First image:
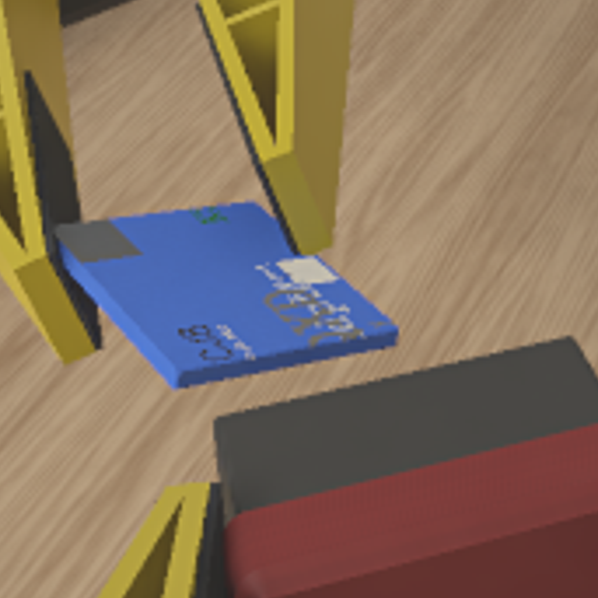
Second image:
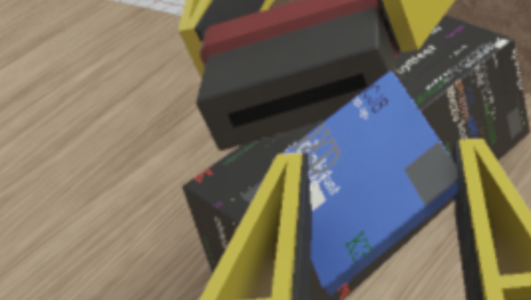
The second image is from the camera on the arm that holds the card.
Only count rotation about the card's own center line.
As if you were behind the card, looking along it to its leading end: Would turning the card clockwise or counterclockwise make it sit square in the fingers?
clockwise

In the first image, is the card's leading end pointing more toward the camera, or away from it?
toward

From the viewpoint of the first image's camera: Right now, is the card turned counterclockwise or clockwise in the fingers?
clockwise
